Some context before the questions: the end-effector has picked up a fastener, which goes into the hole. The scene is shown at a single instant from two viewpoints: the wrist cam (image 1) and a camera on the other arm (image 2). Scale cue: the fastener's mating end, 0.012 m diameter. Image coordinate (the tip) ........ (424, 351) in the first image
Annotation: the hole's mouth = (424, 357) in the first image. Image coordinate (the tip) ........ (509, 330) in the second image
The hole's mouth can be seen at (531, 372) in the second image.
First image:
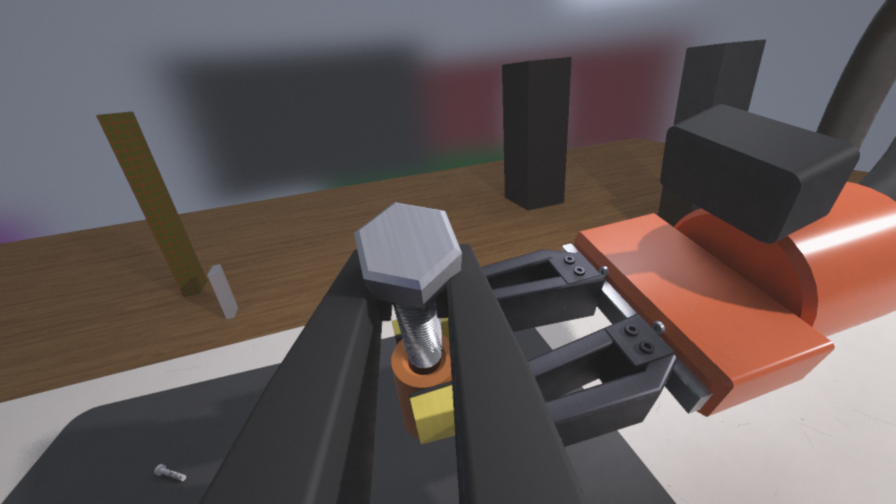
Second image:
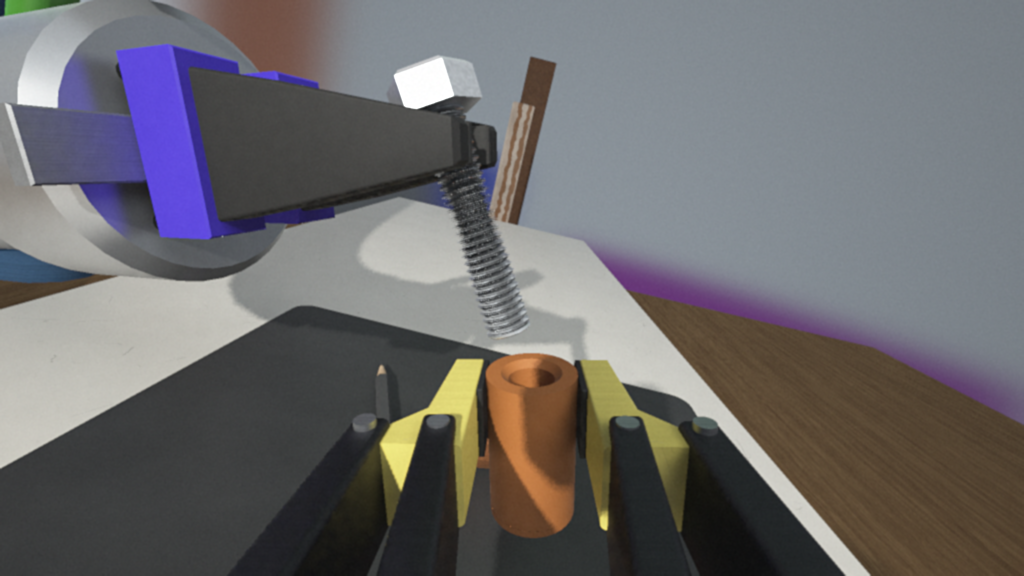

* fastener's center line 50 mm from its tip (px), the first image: (412, 279)
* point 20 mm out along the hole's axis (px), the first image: (420, 322)
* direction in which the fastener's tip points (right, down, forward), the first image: [0.00, 0.56, 0.83]
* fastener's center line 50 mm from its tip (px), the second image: (448, 139)
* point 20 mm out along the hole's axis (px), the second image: (531, 300)
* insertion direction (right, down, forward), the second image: [0.02, 0.96, 0.27]
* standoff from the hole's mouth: 11.6 mm
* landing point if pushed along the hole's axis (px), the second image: (510, 370)
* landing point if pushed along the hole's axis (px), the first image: (426, 370)
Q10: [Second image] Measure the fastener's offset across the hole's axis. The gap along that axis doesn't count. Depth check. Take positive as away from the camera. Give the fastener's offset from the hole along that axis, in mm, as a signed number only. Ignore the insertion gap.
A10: +0.7
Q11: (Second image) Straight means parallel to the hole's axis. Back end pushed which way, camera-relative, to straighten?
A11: Toward the camera.
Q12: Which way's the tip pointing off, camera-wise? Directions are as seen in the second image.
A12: Toward the camera.
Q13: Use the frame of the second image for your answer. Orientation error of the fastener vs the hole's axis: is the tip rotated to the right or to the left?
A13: right
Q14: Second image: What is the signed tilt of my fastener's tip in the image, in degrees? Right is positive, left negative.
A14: 16°
